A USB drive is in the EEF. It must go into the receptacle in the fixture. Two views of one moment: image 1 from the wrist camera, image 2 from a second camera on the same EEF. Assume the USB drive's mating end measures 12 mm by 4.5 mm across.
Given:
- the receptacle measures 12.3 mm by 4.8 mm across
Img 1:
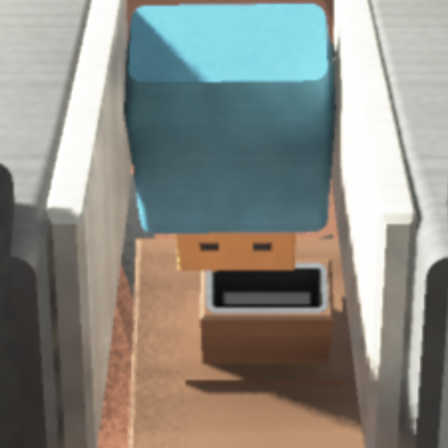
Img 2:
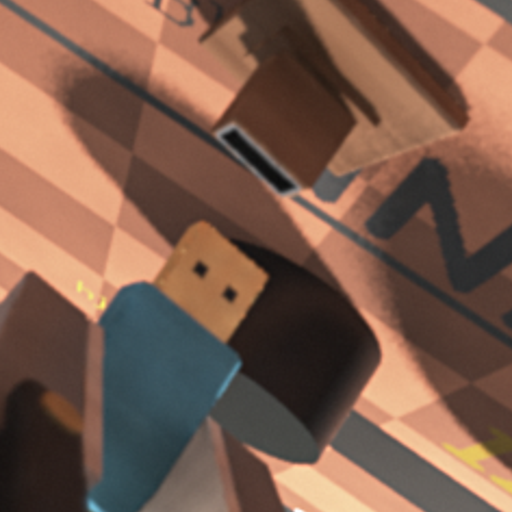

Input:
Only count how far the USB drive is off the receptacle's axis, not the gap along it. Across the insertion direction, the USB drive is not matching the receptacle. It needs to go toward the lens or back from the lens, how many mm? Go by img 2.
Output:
Back from the lens, 1 mm.
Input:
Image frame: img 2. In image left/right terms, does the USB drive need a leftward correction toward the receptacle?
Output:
Yes
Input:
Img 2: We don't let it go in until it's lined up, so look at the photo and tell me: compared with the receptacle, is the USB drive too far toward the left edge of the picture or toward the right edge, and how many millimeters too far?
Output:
Toward the right edge, 4 mm
